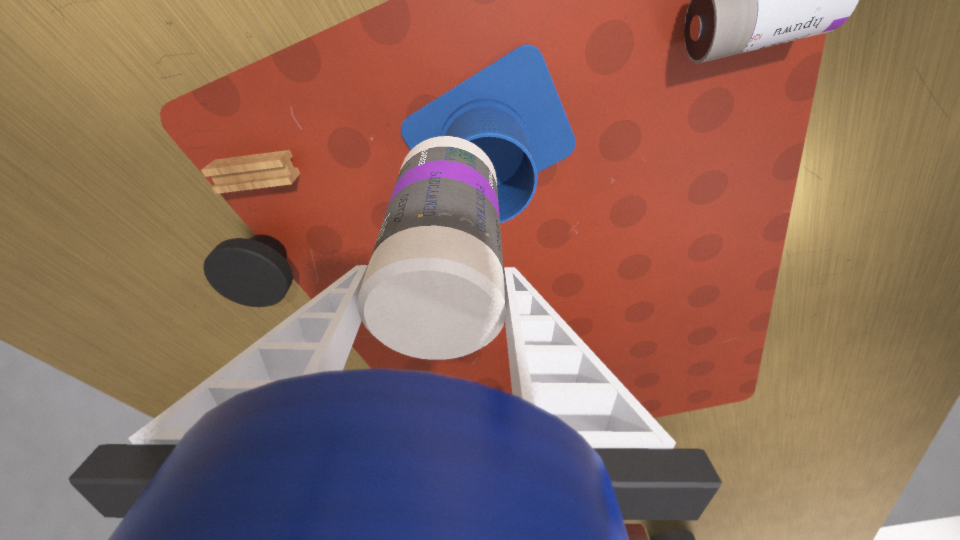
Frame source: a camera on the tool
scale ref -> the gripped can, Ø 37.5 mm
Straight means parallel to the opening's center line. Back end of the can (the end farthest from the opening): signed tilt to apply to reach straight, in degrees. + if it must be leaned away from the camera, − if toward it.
-3°

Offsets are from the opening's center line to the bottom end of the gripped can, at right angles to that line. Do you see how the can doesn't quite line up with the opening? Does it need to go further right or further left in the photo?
It needs to go further right.

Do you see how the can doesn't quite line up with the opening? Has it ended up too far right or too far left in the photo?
It's ended up too far left.

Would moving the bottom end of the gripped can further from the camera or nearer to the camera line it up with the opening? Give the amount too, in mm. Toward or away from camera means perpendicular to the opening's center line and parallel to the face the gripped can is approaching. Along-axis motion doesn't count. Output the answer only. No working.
4.5 mm further

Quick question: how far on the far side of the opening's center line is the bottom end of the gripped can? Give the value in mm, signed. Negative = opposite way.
-4.5

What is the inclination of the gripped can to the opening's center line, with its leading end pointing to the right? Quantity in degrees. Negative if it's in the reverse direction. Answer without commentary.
2

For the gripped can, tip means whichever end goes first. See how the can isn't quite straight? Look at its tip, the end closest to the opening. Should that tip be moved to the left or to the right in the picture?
Left
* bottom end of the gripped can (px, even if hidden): [448, 181]
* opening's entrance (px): [488, 183]
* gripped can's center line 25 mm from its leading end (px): [444, 216]
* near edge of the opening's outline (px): [489, 136]
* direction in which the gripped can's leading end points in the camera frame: [0.00, -0.67, 0.75]
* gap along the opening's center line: 7.2 mm
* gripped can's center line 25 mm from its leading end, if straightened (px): [446, 213]
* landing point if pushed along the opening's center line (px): [449, 173]
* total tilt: 3°
